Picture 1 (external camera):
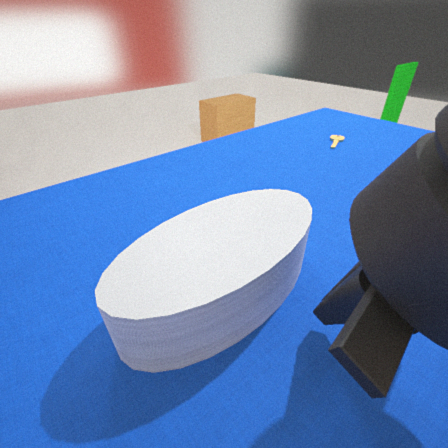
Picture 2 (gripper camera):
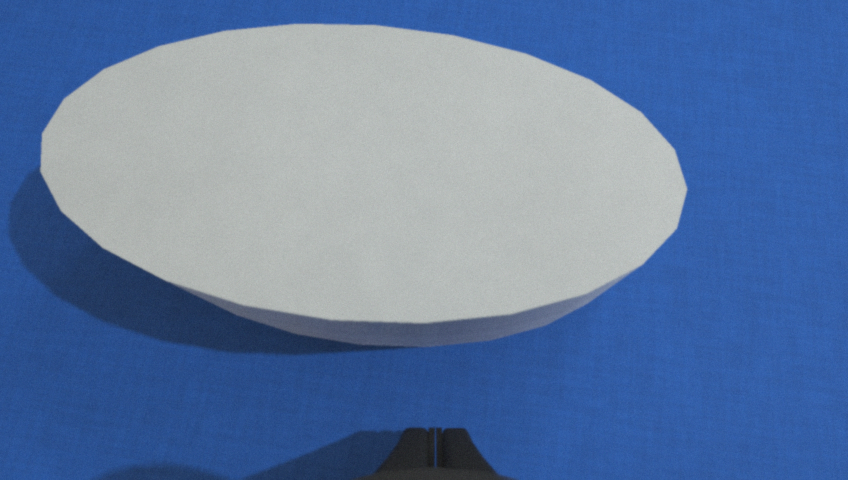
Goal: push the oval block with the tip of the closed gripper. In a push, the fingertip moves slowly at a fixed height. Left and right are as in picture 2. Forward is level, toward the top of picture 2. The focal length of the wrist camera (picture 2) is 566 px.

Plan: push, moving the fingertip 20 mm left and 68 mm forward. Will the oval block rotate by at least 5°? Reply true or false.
false

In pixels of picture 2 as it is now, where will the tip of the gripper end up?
(361, 179)

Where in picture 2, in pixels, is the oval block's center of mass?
(367, 197)
